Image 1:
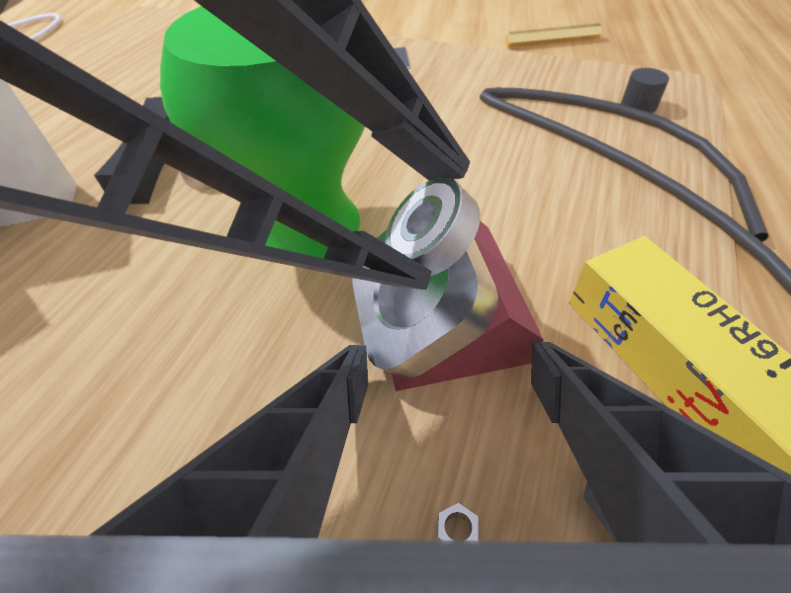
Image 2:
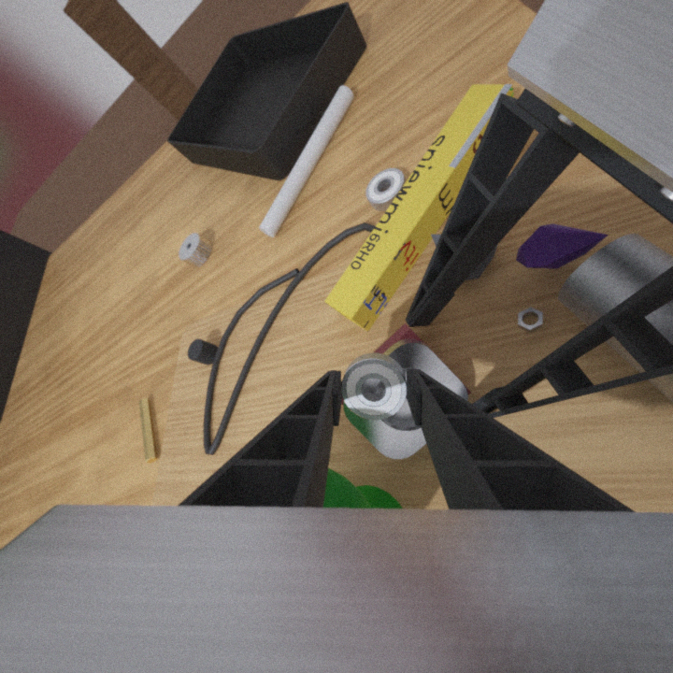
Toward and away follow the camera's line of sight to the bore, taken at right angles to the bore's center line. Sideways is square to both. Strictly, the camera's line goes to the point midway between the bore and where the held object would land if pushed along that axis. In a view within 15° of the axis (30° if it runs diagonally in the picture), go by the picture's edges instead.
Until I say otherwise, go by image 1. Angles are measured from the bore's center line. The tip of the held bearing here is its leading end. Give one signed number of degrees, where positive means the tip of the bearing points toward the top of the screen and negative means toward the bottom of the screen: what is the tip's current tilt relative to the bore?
-3

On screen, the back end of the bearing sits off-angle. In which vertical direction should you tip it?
Down

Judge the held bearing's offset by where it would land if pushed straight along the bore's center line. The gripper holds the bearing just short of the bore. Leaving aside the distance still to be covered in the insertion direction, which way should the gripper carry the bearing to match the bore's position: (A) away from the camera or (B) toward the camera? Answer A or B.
A

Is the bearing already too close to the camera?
Yes

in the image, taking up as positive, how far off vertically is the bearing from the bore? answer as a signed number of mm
+17.0 mm

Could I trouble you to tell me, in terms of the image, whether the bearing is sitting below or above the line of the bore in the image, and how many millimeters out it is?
Above, 17.0 mm

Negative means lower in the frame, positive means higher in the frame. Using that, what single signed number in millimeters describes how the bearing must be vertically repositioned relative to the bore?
-17.0 mm

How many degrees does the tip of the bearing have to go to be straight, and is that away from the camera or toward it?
4°, away from the camera
